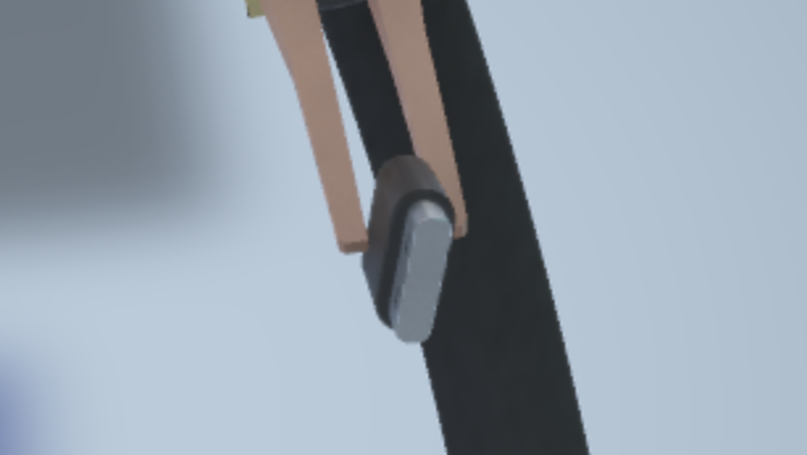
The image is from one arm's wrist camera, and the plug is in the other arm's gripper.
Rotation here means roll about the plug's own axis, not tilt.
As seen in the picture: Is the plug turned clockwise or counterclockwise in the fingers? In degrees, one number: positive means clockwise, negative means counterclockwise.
17.7
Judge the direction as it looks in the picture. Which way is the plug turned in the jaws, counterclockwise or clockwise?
Clockwise
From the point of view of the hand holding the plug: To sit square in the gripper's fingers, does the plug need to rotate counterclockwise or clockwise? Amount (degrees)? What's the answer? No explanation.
Clockwise, 17.7 deg
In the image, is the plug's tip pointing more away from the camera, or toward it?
Toward
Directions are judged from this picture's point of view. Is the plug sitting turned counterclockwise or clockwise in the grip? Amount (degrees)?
Clockwise, 17.7 deg
